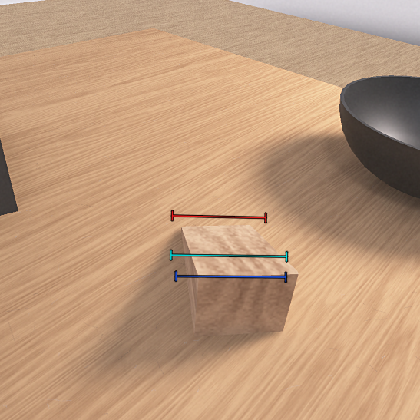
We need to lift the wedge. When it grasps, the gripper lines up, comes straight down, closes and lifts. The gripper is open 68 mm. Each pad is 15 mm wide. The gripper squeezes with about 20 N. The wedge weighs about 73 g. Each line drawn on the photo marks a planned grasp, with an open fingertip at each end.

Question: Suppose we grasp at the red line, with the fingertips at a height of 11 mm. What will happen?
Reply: The fingers miss it, and close on air.
